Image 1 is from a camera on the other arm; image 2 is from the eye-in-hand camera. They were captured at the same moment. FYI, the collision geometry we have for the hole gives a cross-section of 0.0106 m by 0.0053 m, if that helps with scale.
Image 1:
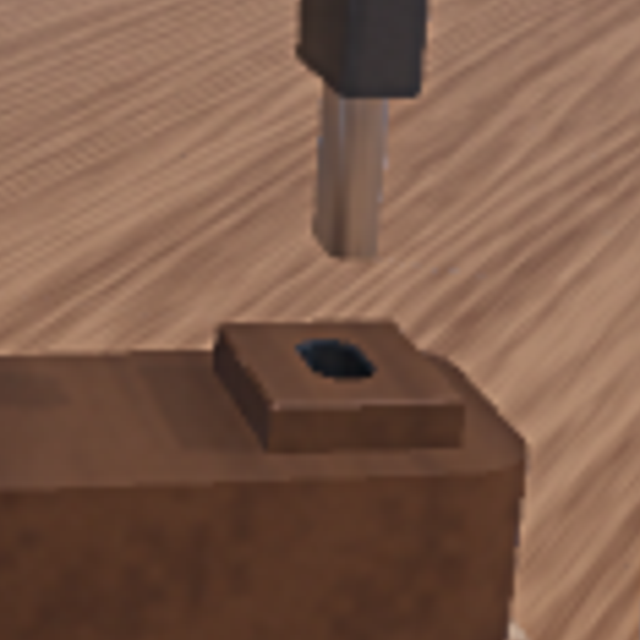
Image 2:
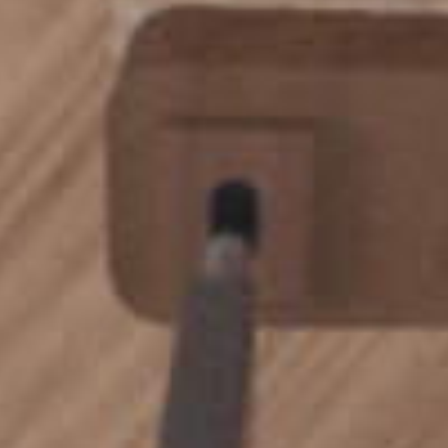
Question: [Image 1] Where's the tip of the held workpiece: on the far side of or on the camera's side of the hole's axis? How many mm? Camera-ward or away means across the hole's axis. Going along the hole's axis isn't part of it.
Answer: 0.0 mm

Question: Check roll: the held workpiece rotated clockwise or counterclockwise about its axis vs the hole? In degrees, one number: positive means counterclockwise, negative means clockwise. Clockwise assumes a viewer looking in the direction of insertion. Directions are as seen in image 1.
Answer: 0

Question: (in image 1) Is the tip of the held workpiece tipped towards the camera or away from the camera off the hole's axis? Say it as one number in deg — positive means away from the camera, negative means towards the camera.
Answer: 0

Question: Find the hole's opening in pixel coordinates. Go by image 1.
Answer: (335, 359)

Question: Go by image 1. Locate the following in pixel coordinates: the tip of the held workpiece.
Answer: (344, 246)

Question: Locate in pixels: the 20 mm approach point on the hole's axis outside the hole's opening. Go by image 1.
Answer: (351, 150)

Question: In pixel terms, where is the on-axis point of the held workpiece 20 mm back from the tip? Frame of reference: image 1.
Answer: (360, 29)

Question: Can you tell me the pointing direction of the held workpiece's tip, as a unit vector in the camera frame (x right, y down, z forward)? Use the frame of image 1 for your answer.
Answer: [0.00, 0.92, 0.38]

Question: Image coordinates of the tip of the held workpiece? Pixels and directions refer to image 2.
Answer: (228, 272)

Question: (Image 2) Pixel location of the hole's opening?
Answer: (234, 222)

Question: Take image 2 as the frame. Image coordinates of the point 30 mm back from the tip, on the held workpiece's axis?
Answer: (208, 442)

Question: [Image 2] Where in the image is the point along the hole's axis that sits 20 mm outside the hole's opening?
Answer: (223, 317)

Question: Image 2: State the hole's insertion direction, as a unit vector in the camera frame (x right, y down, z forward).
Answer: [-0.09, -0.39, 0.92]

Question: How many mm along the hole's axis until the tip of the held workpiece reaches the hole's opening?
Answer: 11.0 mm

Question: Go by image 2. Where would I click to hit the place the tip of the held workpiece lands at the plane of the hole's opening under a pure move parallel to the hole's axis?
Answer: (234, 222)

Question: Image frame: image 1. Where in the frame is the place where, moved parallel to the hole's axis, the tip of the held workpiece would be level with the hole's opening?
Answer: (335, 359)
